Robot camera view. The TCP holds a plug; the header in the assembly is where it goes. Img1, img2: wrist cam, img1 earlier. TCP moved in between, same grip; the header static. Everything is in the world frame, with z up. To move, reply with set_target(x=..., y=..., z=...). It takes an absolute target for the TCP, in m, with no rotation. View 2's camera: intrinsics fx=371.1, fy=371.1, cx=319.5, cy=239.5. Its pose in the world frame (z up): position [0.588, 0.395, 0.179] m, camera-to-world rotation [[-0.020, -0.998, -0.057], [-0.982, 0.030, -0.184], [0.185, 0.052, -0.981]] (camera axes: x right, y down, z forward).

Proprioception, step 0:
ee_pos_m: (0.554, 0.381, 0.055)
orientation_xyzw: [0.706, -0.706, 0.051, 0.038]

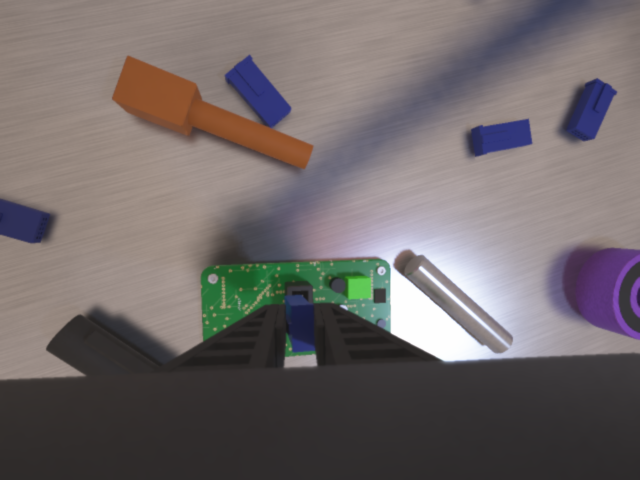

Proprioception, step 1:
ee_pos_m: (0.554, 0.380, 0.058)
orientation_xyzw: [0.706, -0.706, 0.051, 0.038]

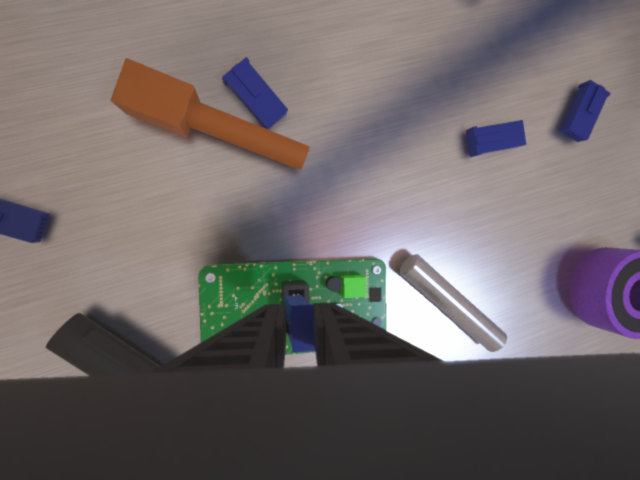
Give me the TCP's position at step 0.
(0.554, 0.381, 0.055)

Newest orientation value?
[0.706, -0.706, 0.051, 0.038]

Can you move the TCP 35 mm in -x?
set_target(x=0.519, y=0.380, z=0.058)
